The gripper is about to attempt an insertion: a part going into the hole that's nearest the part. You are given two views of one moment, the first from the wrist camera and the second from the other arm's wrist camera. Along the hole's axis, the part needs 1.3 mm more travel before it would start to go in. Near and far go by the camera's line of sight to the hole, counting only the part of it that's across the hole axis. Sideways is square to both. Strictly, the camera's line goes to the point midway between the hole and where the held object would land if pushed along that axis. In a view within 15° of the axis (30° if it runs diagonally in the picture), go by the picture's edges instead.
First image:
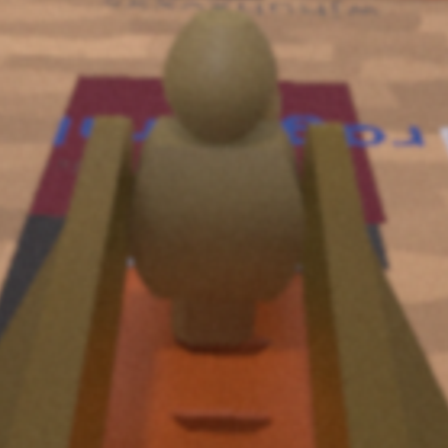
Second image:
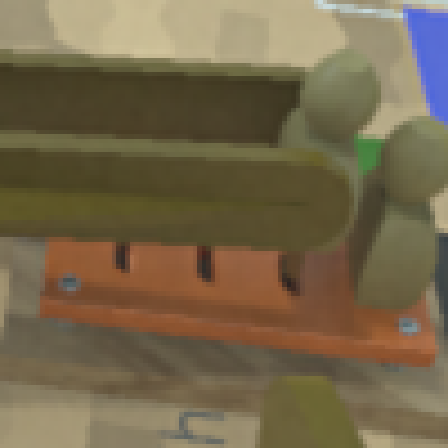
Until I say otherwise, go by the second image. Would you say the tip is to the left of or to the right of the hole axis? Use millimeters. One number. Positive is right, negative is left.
-0.4

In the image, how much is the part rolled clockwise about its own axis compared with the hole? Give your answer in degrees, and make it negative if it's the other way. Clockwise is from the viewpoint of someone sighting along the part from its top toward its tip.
0
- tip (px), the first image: (212, 339)
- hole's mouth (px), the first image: (223, 346)
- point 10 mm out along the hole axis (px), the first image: (225, 292)
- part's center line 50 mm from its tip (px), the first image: (222, 27)
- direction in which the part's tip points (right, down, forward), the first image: [-0.03, 0.95, 0.31]
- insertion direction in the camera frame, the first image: [-0.03, 0.95, 0.31]
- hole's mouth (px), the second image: (289, 271)
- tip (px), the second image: (289, 261)
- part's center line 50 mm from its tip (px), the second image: (349, 66)
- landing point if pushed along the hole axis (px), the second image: (288, 266)
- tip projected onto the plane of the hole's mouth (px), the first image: (212, 346)
